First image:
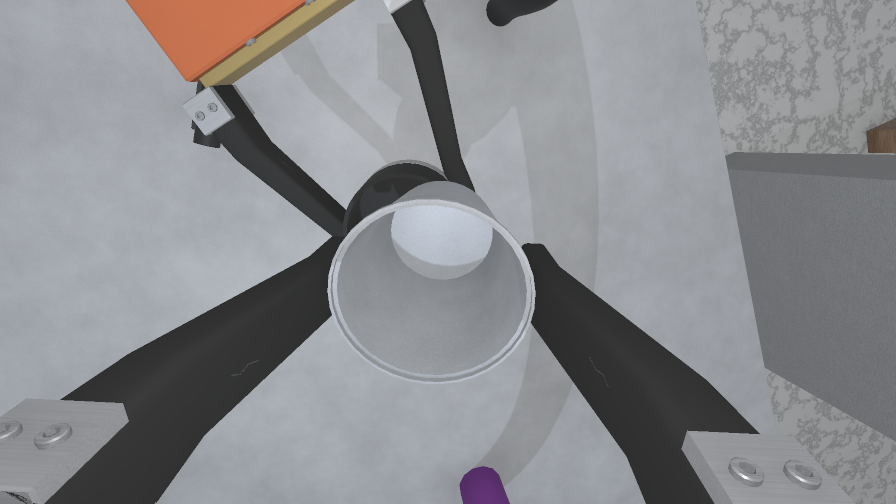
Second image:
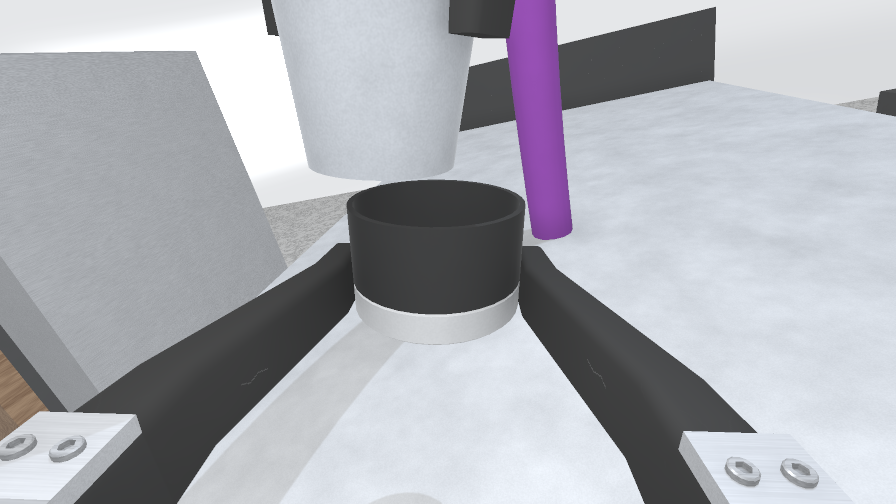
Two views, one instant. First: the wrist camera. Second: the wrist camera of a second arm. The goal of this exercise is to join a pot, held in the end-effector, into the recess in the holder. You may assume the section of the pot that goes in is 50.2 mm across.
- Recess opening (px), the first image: (403, 233)
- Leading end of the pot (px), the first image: (441, 232)
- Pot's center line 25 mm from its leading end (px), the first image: (438, 252)
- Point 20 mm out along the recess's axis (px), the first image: (399, 247)
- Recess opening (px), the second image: (436, 199)
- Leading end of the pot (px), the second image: (382, 162)
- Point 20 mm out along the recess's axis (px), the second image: (435, 141)
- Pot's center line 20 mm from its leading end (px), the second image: (380, 102)
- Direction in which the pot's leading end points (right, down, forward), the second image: [-0.03, 0.91, 0.40]
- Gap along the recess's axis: 12 mm
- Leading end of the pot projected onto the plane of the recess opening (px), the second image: (384, 194)
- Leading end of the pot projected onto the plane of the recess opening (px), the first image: (442, 225)
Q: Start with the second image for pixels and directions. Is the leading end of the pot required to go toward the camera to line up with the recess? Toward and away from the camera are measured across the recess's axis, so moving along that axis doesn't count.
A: Yes
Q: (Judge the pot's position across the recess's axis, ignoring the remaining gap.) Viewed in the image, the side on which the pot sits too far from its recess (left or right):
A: Left
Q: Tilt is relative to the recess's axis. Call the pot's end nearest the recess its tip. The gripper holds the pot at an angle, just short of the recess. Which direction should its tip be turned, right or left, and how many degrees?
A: Right, 2 degrees
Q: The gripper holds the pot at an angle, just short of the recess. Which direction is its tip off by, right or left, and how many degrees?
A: Left, 2 degrees
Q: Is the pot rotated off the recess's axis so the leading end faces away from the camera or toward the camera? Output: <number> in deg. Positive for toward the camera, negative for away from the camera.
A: -1
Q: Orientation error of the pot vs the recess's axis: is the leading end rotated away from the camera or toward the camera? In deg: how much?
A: Away, 1 degree
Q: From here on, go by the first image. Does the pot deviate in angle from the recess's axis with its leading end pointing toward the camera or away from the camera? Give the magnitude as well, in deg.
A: 0 degrees
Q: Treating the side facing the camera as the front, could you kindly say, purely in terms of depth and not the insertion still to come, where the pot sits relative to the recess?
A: In front of it
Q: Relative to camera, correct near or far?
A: Far
